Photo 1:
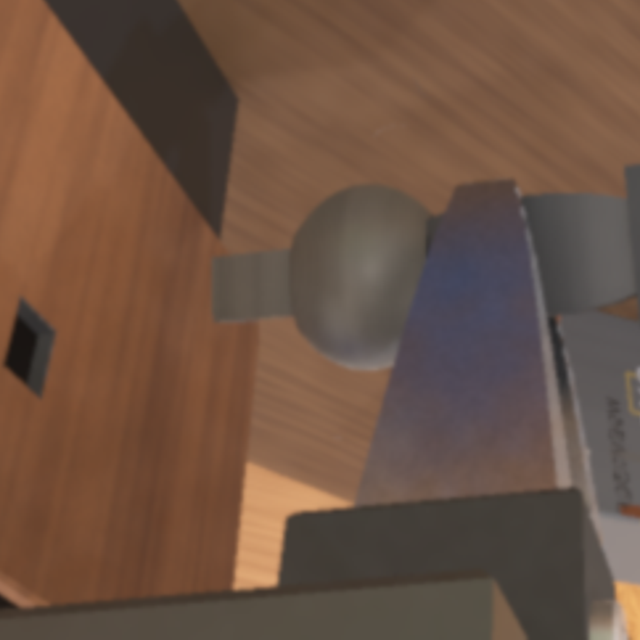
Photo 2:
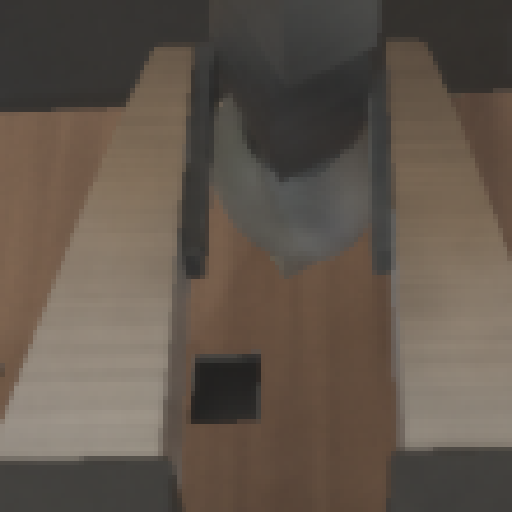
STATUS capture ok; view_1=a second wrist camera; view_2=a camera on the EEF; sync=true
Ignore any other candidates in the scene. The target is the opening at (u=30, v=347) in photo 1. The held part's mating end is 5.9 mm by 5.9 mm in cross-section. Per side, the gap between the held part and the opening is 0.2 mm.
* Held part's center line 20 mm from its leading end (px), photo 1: (432, 268)
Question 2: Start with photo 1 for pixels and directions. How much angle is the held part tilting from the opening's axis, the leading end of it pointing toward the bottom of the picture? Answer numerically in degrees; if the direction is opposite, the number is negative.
-4
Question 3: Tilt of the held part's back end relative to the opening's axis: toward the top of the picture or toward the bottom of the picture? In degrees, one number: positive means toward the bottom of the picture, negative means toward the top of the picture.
4
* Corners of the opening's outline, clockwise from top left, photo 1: (20, 297), (55, 332), (41, 398), (3, 364)
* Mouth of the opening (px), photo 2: (225, 387)
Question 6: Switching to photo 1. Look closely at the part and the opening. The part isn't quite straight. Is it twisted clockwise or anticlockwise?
anticlockwise
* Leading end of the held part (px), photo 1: (223, 290)
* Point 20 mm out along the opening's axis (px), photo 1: (253, 308)
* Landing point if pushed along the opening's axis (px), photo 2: (307, 309)
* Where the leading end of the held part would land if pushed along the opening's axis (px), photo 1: (87, 314)
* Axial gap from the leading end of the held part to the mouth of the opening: 13.4 mm
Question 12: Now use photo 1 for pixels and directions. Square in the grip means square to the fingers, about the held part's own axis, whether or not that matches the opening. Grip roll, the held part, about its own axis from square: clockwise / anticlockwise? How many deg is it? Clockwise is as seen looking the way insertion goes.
28 degrees anticlockwise
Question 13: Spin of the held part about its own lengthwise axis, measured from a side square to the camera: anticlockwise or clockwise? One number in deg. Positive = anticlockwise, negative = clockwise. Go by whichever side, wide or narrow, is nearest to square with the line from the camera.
-4
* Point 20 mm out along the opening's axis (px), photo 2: (202, 283)
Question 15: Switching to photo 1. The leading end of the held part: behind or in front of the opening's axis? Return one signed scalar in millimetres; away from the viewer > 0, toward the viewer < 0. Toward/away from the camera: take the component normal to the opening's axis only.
10.4
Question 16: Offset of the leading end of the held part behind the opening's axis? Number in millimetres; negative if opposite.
10.4
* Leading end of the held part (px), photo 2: (298, 239)
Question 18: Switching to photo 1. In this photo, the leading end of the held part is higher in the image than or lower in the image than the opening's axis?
Higher
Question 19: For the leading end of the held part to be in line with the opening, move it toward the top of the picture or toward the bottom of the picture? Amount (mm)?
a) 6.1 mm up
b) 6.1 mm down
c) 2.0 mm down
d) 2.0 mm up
c
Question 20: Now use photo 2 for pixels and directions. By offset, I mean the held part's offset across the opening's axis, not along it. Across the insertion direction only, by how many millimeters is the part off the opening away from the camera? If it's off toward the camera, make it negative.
+5.8 mm
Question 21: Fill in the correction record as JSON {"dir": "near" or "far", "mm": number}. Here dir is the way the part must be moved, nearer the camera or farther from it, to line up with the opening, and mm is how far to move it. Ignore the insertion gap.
{"dir": "near", "mm": 5.8}
